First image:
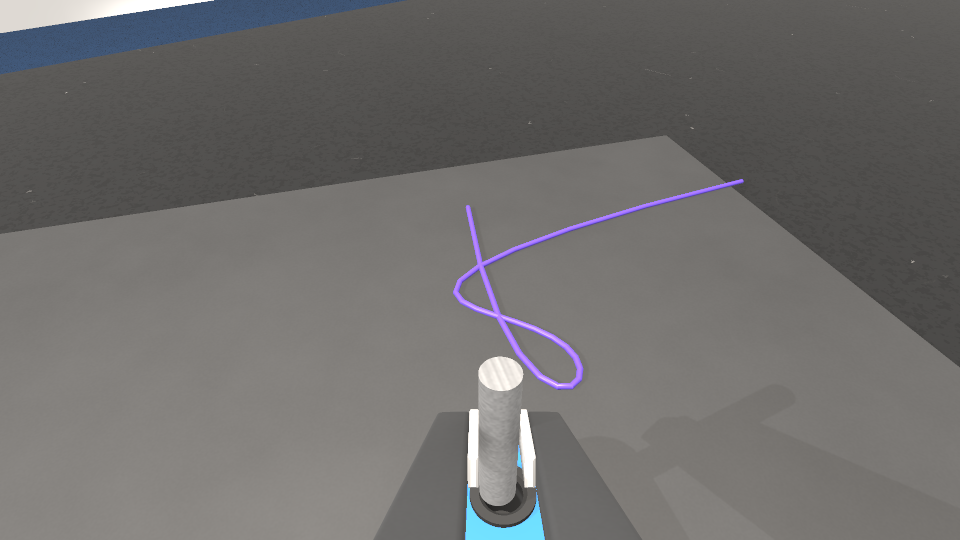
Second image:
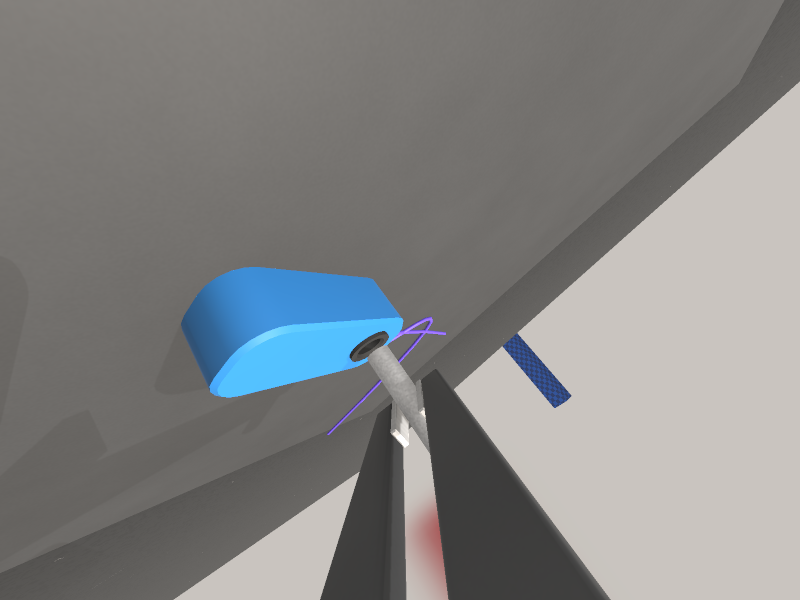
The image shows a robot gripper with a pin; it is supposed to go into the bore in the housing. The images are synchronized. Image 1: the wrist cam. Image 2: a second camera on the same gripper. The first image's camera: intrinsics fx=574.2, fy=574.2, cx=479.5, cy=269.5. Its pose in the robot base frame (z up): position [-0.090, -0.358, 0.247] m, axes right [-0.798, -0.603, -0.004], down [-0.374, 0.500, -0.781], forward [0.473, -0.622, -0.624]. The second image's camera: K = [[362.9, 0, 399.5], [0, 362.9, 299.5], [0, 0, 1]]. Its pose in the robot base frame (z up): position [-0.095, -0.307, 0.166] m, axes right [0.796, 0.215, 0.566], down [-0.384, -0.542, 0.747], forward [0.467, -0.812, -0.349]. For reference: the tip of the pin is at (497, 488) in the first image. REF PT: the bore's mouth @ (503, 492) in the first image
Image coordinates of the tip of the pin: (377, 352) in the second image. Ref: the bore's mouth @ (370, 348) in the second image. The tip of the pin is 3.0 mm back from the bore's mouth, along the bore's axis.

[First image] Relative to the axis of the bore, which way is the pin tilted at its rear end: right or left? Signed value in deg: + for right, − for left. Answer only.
0

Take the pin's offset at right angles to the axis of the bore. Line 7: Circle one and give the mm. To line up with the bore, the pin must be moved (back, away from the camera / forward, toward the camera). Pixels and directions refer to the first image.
Back, away from the camera, 1.0 mm

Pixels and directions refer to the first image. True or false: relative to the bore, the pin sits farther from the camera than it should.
False

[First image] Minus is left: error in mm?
-1.2 mm

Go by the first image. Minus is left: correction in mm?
1.2 mm
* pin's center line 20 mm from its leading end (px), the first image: (499, 433)
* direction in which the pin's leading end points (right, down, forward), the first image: [0.00, 0.78, 0.62]
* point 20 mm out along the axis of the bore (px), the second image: (404, 398)
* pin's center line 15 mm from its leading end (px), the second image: (403, 390)
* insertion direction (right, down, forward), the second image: [-0.57, -0.75, 0.35]
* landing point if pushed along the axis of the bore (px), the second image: (372, 345)
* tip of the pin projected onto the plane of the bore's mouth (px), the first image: (497, 496)
